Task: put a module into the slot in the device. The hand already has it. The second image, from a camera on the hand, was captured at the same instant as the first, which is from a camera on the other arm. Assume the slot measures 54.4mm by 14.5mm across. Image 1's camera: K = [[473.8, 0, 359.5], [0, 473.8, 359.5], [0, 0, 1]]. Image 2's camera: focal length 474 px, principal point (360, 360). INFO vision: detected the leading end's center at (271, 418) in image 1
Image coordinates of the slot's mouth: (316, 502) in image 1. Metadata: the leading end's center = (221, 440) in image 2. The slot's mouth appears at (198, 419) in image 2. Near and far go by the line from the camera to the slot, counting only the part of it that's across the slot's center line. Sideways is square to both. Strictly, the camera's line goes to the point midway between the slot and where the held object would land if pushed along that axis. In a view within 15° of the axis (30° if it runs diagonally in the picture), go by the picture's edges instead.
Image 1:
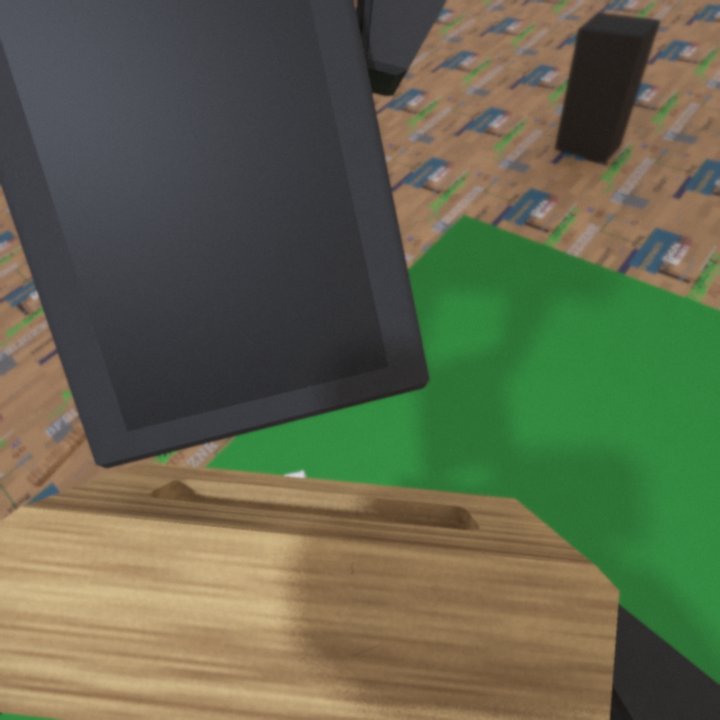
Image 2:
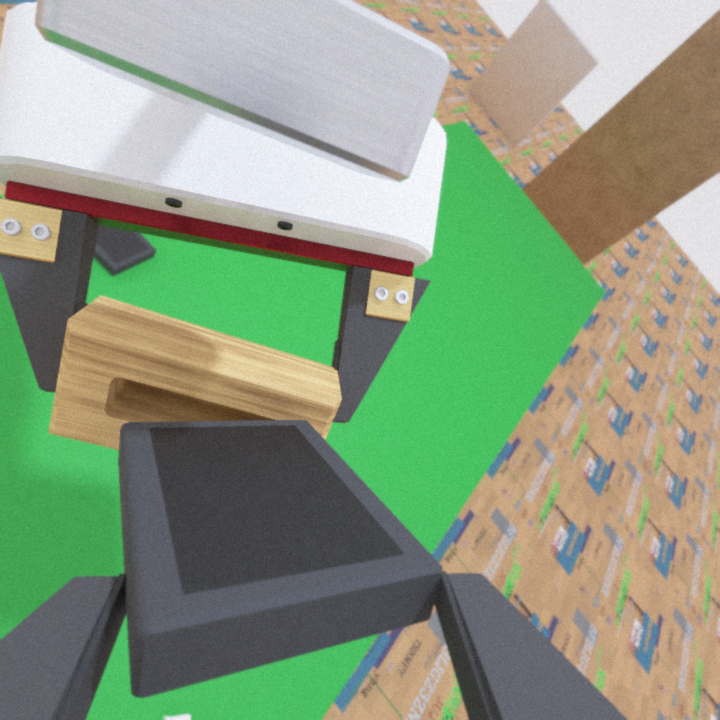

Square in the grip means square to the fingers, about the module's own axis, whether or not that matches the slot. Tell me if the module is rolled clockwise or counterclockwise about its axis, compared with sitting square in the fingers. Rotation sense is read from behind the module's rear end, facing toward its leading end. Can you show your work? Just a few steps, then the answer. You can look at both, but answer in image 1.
Across its leading end, its midline runs from (116, 457) to (417, 381)
Square in the fingers, that would run from (111, 462) to (413, 379)
So it's rolled about 5° clockwise
=> clockwise
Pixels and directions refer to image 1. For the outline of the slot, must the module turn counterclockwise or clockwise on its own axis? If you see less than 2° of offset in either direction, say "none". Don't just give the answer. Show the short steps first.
Across its leading end, its midline runs from (116, 457) to (417, 381)
Matched to the slot, that would run from (126, 449) to (421, 386)
So it's rolled about 8° counterclockwise
=> clockwise
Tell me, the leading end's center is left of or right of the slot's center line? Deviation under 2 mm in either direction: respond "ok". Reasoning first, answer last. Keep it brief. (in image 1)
Leading end at (271, 418), slot at (316, 502)
Gap along the axis ≈ 14.1 mm
Pushed straight in, it lands at (263, 503)
Its miss has a component of 52.7 px left
Scale that way ≈ 5.95 px/mm
Offset = 52.7 / 5.95 = 8.9 mm
=> left
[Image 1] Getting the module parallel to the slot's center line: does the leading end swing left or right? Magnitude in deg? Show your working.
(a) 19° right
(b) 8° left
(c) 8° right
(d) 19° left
Leading end at (271, 418)
50 mm back along its center line: (187, 100)
If it were straight, that would be at (301, 123)
The difference has a component of 106.3 px left
At about 6.47 px/mm, that's 106.3 / 6.47 = 16.4 mm
Its rear end leans asin(16.4 / 50) = 19° that way, so its leading end points right
=> d
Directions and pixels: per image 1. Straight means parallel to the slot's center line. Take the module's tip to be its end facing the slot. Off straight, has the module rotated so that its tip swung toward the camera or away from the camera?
Away from the camera
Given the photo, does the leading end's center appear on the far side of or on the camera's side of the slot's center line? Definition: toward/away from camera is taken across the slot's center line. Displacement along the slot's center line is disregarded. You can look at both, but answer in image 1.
camera's side
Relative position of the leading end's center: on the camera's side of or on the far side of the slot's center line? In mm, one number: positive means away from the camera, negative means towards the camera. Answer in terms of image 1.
-3.1
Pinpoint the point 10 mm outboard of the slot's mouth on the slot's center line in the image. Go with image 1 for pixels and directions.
(321, 444)
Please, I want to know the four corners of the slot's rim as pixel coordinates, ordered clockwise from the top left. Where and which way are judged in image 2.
(111, 374), (288, 423), (274, 458), (103, 415)
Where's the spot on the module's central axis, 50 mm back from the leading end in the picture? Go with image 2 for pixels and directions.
(273, 546)
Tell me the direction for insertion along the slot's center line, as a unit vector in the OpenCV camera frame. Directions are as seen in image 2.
[-0.11, -0.40, 0.91]
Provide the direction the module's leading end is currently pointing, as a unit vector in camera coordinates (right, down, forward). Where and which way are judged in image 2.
[-0.46, -0.28, 0.84]
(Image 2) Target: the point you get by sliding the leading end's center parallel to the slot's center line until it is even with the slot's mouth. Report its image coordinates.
(228, 415)
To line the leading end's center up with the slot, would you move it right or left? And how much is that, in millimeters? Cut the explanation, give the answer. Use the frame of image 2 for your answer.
left, 8.3 mm
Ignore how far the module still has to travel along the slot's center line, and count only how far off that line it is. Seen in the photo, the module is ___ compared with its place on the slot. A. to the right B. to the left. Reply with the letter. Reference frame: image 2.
A
